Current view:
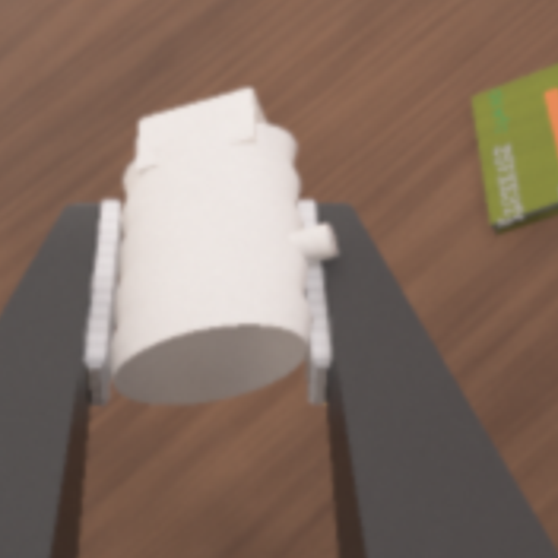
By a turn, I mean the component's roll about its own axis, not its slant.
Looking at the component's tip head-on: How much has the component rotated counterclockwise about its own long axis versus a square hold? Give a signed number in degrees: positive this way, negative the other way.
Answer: -20
